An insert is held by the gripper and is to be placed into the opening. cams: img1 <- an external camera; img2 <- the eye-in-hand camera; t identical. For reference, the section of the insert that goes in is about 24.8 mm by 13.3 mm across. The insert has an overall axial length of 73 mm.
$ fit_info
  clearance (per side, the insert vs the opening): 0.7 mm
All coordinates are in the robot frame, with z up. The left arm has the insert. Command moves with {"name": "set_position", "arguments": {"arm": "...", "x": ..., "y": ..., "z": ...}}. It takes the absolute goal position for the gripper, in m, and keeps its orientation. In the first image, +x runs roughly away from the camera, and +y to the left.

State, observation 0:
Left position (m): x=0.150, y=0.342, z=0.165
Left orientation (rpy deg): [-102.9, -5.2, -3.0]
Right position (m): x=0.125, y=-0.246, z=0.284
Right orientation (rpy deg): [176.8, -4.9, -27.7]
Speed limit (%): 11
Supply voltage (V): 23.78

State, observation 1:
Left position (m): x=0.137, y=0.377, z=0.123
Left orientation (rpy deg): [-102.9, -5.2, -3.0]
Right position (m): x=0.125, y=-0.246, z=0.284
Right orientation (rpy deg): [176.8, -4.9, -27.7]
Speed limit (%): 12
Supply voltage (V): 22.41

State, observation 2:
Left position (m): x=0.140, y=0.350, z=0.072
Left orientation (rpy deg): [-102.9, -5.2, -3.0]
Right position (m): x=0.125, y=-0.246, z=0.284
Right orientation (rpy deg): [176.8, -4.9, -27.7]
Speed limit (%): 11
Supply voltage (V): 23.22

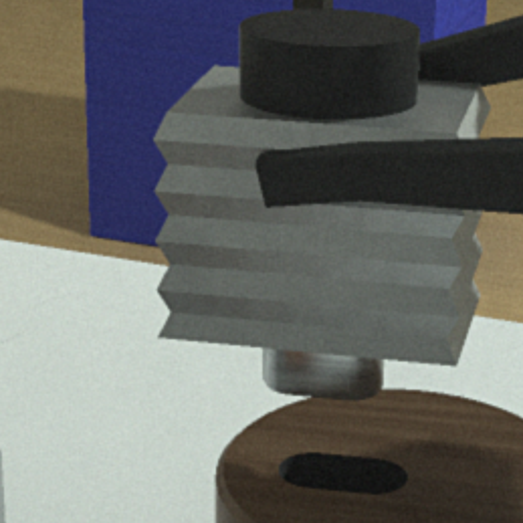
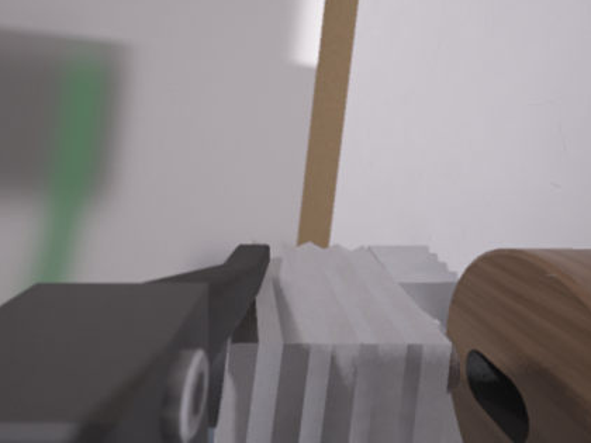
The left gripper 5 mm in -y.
{"name": "set_position", "arguments": {"arm": "left", "x": 0.140, "y": 0.345, "z": 0.072}}
